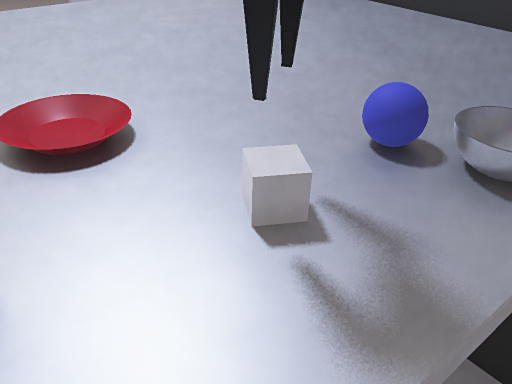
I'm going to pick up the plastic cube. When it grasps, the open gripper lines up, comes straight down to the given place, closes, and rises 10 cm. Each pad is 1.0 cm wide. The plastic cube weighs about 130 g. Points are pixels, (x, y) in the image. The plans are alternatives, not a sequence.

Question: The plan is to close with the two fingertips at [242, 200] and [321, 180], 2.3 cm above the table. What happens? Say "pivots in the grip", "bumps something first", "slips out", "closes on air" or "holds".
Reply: holds

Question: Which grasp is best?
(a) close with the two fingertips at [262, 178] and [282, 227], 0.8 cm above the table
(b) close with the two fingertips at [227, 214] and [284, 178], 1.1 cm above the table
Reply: (a)

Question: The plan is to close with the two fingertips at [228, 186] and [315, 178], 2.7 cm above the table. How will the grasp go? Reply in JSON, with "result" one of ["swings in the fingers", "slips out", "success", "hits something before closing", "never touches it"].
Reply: {"result": "success"}

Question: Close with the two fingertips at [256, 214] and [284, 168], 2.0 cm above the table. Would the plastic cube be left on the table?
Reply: No.

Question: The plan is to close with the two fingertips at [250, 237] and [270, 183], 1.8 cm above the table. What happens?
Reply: A finger hits the plastic cube on the way in.

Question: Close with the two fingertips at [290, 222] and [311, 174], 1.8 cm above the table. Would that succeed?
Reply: No.

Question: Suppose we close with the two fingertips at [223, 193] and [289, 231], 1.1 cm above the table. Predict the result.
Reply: It slips out as the fingers close.

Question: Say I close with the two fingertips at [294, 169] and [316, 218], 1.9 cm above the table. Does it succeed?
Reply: Yes.

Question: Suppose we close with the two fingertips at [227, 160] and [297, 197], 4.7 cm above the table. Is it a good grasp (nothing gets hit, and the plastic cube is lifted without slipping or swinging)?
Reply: No

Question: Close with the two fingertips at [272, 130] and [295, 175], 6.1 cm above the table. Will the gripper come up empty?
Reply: Yes
